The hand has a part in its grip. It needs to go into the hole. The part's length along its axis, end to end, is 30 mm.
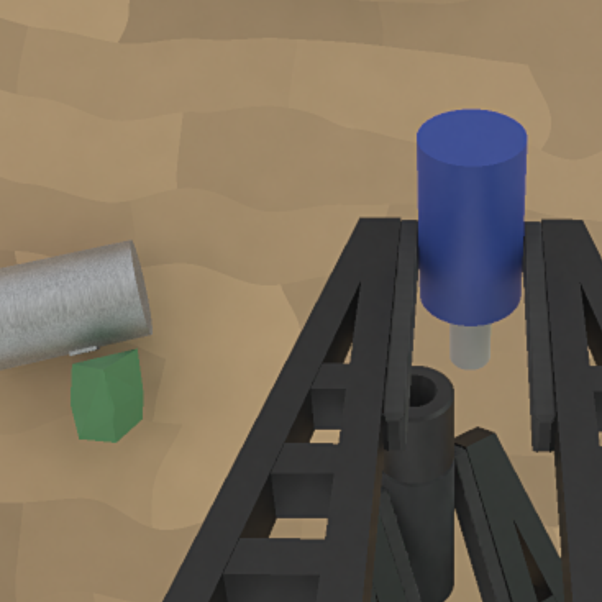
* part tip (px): (469, 356)
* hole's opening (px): (414, 390)
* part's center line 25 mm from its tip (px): (471, 177)
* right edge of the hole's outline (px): (436, 390)
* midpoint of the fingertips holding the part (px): (471, 235)
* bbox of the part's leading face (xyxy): [449, 343, 490, 370]
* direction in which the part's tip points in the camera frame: [-0.01, 0.84, 0.55]
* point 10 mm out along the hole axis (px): (412, 326)
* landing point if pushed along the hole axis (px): (469, 388)
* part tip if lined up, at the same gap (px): (413, 358)
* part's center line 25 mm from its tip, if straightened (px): (471, 177)
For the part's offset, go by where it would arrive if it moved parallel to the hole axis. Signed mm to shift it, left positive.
6.6 mm
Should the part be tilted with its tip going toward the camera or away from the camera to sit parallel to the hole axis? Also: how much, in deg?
0 deg
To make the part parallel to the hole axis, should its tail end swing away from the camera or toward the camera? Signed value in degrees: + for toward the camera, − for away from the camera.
0
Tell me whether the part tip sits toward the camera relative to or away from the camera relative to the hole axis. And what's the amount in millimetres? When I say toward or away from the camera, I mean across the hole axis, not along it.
away, 0.2 mm
